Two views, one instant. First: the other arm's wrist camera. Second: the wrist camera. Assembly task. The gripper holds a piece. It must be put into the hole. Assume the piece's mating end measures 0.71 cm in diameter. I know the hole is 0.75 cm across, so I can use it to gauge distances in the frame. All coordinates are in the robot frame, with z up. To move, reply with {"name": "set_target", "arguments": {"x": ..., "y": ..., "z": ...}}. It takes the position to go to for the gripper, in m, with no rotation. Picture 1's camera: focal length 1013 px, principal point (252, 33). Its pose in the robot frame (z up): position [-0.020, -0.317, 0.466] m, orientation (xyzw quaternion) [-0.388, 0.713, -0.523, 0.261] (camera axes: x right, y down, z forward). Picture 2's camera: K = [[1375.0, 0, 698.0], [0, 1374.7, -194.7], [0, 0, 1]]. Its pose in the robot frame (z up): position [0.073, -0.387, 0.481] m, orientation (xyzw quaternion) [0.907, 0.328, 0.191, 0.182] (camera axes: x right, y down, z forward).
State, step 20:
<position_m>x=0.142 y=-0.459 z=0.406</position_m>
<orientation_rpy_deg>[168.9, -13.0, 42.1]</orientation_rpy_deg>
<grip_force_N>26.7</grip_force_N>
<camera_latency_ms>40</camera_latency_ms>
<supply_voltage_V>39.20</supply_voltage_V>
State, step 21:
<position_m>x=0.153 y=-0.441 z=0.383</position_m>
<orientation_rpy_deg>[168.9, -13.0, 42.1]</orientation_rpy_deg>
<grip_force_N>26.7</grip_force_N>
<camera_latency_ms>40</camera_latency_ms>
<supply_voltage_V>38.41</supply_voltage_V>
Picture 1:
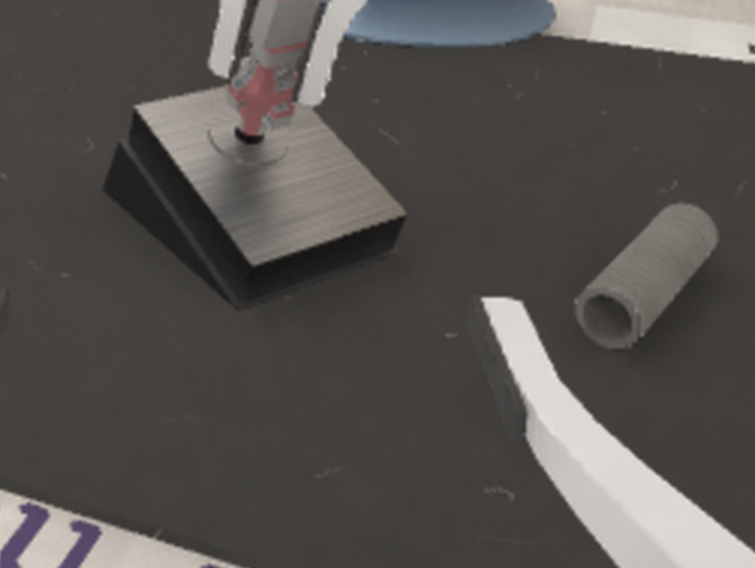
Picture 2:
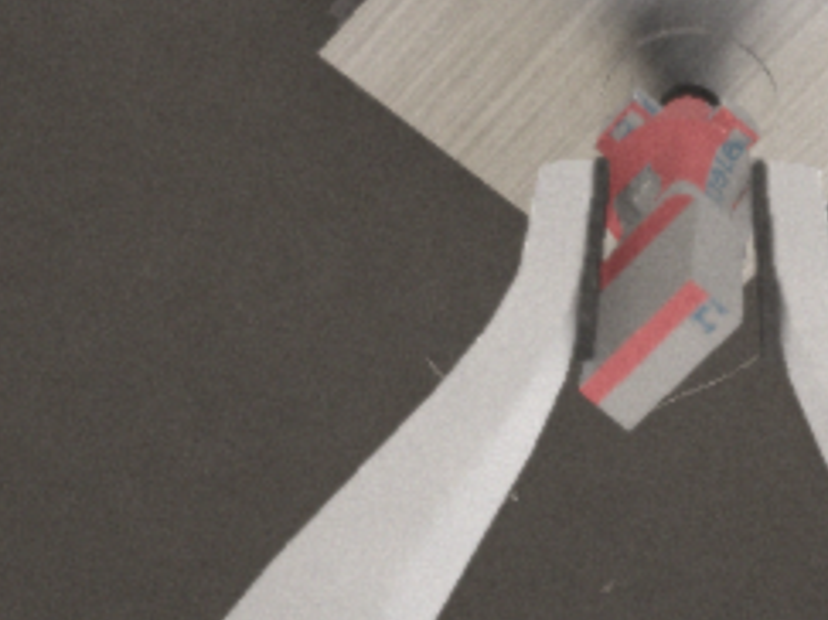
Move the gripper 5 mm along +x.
{"name": "set_target", "arguments": {"x": 0.158, "y": -0.441, "z": 0.383}}

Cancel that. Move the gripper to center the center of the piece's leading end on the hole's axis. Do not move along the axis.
{"name": "set_target", "arguments": {"x": 0.153, "y": -0.441, "z": 0.383}}

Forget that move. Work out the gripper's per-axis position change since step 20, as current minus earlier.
x=0.011 y=0.018 z=-0.023

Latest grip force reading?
26.7 N
